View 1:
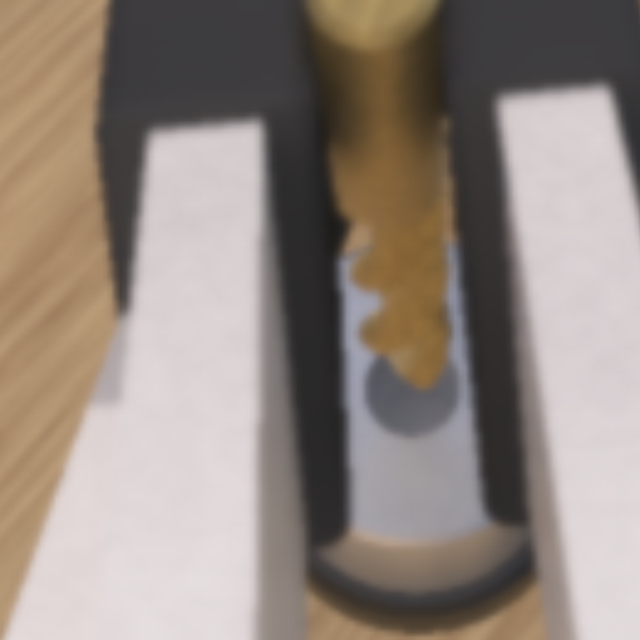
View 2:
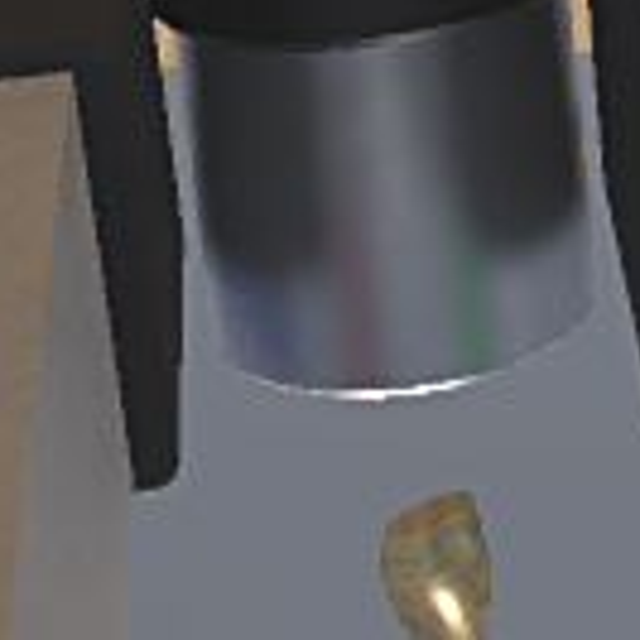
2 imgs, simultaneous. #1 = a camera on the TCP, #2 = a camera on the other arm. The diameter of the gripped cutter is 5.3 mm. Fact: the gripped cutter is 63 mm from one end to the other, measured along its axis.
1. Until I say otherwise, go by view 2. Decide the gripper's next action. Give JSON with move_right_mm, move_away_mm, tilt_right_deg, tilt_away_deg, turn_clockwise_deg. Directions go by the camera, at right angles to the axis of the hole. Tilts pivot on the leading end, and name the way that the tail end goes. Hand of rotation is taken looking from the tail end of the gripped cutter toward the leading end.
{"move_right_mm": 0.0, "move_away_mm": -0.1, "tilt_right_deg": 0, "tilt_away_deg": 0, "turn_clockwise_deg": 0}
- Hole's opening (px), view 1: (412, 388)
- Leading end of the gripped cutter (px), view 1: (406, 348)
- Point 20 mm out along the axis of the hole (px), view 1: (402, 306)
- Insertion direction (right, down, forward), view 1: [-0.03, 0.45, 0.89]
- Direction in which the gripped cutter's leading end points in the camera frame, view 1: [-0.04, 0.45, 0.89]
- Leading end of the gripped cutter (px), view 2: (428, 513)
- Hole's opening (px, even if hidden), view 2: (406, 311)
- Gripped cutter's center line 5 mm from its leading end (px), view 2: (439, 609)
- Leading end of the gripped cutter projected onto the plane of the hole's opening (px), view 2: (405, 310)
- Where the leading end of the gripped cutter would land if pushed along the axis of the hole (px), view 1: (411, 388)
